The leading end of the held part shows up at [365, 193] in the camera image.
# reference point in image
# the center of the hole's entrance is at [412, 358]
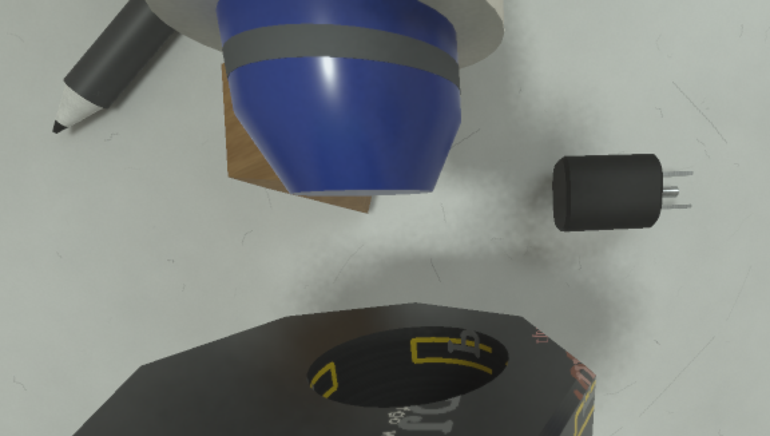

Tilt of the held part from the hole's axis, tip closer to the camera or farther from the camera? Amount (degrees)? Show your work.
If it were straight, the held part would be seen about 87° from end-on
It's seen about 92° from end-on
Its tail end leans 92 - 87 = 5° farther from the camera, so its tip points closer to the camera
Answer: closer, 5°
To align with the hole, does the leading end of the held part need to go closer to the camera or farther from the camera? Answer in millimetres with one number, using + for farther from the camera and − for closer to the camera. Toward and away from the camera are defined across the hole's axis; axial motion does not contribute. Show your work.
Tip at [365, 193], hole at [412, 358]
Gap along the axis ≈ 26.4 mm
Pushed straight in, it lands at [383, 354]
Its miss has a component of 8.0 px farther from the camera
Scale that way ≈ 2.28 px/mm
Offset = 8.0 / 2.28 = 3.5 mm
Answer: -3.5
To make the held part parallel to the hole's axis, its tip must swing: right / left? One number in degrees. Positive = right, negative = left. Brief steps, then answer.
Tip at [365, 193]
20 mm back along its center line: [348, 44]
If it were straight, that would be at [347, 40]
The difference has a component of 0.5 px left
At about 7.74 px/mm, that's 0.5 / 7.74 = 0.1 mm
Its tail end leans asin(0.1 / 20) = 0° that way
Answer: 0
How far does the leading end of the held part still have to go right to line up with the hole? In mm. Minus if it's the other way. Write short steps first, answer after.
Tip at [365, 193], hole at [412, 358]
Gap along the axis ≈ 26.4 mm
Pushed straight in, it lands at [383, 354]
Its miss has a component of 29.0 px left
Scale that way ≈ 6.18 px/mm
Offset = 29.0 / 6.18 = 4.7 mm
Answer: 4.7
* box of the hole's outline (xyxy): [307, 326, 508, 407]
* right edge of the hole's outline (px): [505, 347]
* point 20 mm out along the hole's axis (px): [402, 237]
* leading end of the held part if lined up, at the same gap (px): [398, 193]
